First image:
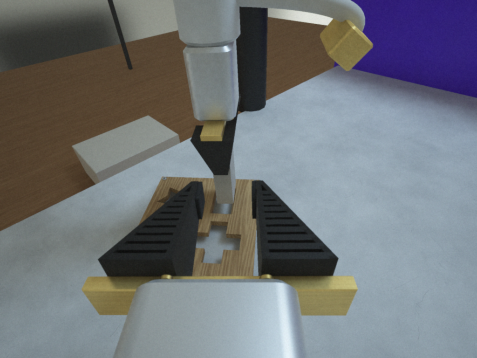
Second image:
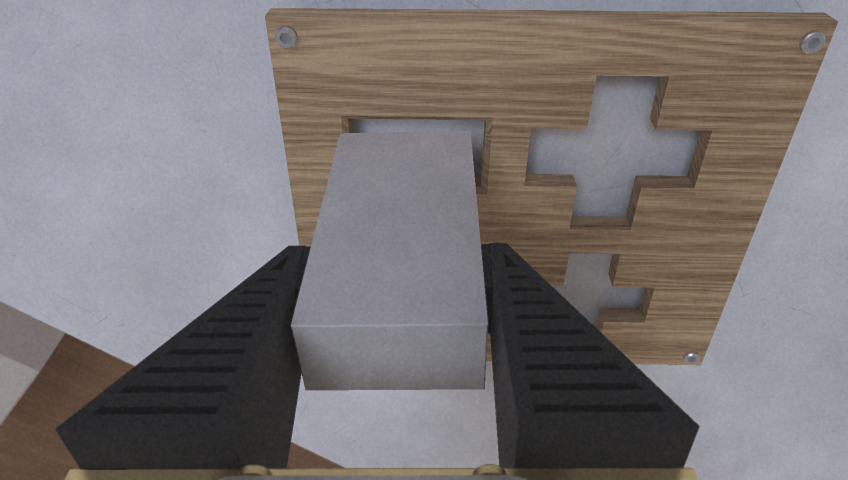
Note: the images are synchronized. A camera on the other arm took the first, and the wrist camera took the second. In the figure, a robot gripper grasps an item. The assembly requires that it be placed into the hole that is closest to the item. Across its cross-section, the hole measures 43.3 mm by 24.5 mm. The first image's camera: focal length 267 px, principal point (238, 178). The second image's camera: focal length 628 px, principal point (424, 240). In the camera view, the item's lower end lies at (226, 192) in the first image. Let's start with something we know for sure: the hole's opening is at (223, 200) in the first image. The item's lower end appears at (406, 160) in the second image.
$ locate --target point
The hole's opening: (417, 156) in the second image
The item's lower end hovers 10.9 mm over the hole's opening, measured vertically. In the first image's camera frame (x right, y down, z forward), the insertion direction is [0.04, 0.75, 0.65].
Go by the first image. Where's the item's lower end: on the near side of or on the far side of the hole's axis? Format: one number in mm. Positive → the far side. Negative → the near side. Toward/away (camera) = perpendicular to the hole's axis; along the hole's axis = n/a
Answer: 1.7
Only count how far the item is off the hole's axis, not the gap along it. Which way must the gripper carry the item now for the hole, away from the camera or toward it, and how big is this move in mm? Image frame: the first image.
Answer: Toward the camera, 1.7 mm.
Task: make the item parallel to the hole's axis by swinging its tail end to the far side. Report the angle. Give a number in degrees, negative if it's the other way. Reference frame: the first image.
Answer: 0
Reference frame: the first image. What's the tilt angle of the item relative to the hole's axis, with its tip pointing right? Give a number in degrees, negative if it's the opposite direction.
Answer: 0
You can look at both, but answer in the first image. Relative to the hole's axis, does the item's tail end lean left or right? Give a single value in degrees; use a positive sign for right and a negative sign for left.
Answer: 0
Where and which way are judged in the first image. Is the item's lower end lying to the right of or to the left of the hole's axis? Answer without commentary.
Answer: right
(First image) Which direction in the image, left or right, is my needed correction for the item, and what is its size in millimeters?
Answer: Left, 5.3 mm
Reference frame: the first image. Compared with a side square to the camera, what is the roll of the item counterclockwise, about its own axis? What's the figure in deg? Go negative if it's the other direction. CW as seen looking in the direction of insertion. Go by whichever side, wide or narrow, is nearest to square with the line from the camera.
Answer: -10
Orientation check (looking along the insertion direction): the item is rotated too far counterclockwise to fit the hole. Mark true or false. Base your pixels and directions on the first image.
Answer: True
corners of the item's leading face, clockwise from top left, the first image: (221, 182), (235, 182), (233, 203), (217, 203)
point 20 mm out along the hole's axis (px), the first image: (222, 188)
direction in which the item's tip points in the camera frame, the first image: [0.05, 0.75, 0.66]
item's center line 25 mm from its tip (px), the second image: (403, 207)
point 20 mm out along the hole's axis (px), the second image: (414, 190)
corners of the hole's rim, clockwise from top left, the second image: (347, 121), (486, 123), (481, 189), (352, 187)
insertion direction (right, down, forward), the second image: [0.02, -0.61, 0.79]
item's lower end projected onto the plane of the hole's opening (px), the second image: (408, 143)
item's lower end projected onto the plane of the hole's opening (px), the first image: (227, 198)
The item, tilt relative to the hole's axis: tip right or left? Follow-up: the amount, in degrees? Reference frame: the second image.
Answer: 0°
